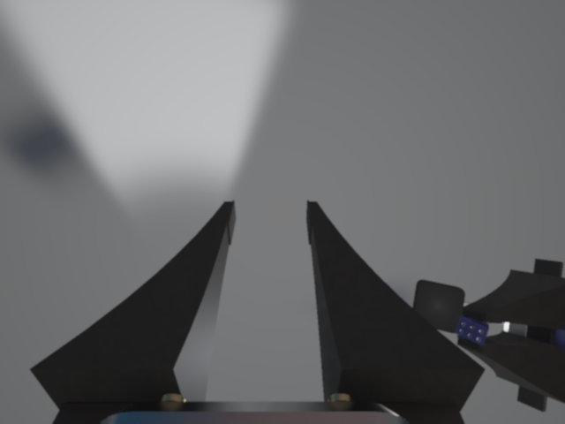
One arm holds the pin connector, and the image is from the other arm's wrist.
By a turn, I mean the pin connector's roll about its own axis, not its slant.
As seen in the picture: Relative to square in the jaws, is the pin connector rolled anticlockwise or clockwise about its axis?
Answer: clockwise
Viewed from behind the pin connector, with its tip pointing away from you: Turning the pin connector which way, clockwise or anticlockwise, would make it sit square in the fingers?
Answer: clockwise
